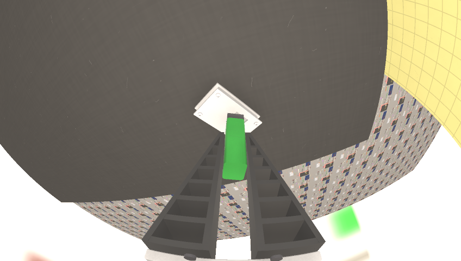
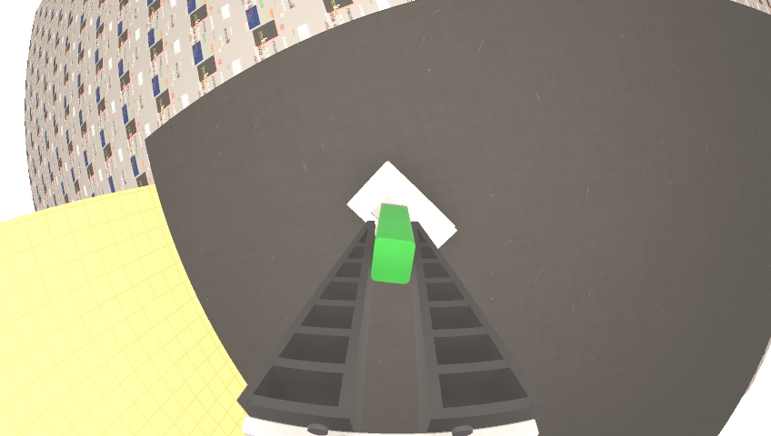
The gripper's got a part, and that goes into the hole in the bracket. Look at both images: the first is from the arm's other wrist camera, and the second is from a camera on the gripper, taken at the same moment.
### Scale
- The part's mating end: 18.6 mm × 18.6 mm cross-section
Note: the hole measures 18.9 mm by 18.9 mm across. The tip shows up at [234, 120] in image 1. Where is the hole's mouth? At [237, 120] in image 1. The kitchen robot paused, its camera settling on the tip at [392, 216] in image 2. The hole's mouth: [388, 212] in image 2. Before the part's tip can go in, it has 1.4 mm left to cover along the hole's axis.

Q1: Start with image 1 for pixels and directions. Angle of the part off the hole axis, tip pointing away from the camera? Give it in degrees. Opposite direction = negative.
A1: 4
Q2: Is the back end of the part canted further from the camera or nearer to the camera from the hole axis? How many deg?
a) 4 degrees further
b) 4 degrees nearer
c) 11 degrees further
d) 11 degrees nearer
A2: b
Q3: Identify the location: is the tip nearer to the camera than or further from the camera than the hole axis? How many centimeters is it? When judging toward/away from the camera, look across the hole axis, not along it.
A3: 0.27 cm nearer
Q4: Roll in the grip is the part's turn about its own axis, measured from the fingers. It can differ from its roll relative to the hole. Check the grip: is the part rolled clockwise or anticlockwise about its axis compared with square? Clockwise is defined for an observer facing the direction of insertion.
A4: clockwise
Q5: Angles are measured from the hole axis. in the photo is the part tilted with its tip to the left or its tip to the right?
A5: right
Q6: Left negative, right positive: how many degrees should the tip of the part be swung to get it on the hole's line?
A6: -5°
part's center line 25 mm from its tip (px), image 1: [234, 133]
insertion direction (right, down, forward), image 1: [-0.06, -0.65, 0.76]
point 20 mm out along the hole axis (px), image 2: [385, 219]
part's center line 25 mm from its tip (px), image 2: [392, 227]
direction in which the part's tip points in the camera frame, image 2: [0.03, -0.27, 0.96]
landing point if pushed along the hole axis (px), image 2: [392, 216]
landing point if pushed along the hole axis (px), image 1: [234, 119]
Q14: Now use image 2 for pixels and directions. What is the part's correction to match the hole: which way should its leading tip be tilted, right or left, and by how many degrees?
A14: Right, 5 degrees
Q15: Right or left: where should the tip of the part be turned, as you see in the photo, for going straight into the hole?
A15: right
